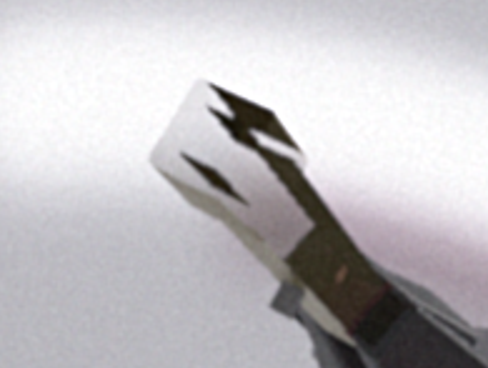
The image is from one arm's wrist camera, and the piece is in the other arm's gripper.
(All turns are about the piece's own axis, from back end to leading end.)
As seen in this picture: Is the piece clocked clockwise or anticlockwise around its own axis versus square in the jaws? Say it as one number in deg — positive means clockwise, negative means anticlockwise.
-14

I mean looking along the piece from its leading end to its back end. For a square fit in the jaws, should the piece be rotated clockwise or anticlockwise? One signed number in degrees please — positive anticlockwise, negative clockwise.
-14

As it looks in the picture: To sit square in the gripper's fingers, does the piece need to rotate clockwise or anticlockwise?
clockwise

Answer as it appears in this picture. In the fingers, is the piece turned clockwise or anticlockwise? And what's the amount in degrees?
anticlockwise, 14°
